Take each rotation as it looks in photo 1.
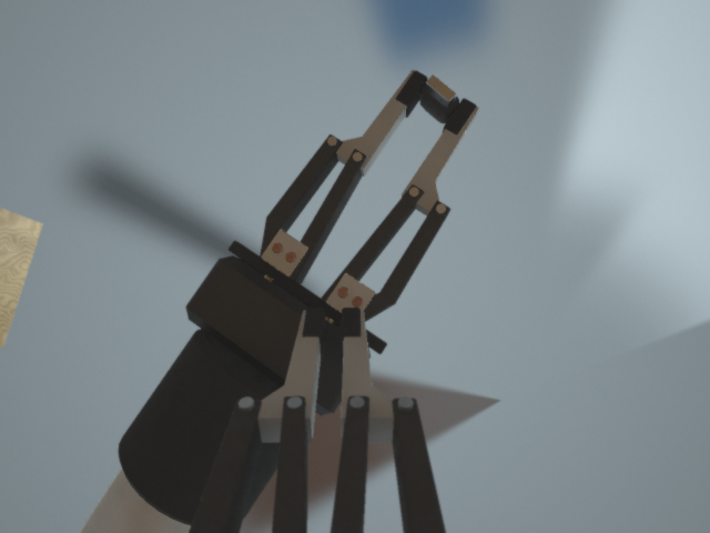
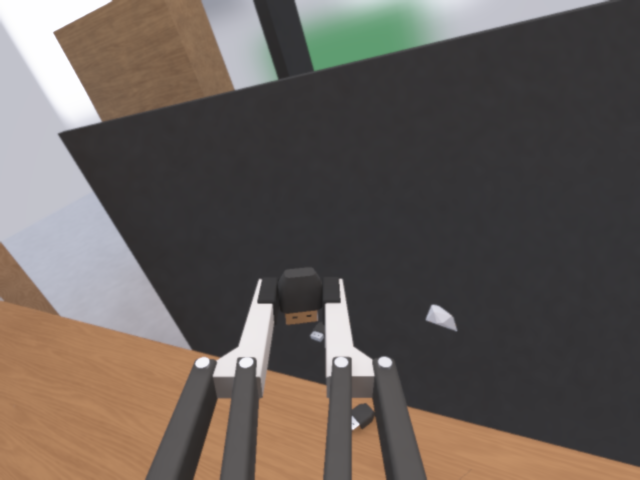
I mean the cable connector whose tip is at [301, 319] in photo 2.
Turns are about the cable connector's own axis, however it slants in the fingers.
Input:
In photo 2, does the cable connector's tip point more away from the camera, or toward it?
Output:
away
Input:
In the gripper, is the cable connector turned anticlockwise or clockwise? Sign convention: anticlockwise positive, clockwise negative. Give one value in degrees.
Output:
-10
